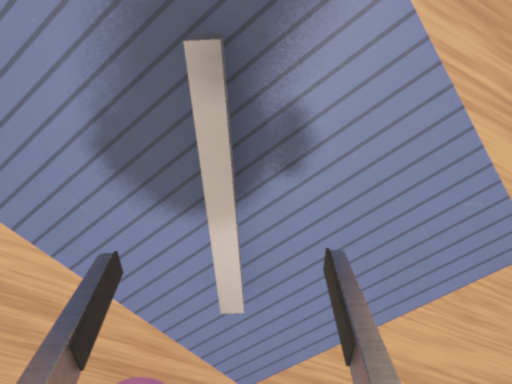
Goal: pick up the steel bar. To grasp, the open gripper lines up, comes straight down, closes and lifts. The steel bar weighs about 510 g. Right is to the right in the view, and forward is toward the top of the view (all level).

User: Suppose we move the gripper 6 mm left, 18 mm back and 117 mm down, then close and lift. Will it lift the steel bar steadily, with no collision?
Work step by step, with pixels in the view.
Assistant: Open fingertips: (173, 152) and (279, 151)
Their height above the table: 3 mm
Way in: clear.
The fingers overlap it by 15 mm from their tips.
Width at the pads: 17 mm
Once gripped, the pads press on it head-on.
Weight: about 510 g
Center of mass: (221, 199), 32 mm horizontally from the middle of where it's gripped
The pads can hold that.
Answer: Yes

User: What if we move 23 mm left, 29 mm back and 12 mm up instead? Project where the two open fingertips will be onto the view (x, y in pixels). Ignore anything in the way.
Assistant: (60, 350) and (254, 346)

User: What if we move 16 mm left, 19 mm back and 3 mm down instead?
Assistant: (89, 296) and (274, 293)

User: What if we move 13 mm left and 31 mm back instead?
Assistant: (101, 324) and (279, 322)

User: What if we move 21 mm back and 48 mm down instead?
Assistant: (160, 223) and (302, 221)

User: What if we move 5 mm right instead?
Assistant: (136, 261) and (340, 258)

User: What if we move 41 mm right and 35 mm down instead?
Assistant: (247, 201) and (409, 198)

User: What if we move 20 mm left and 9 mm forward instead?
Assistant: (50, 241) and (263, 238)
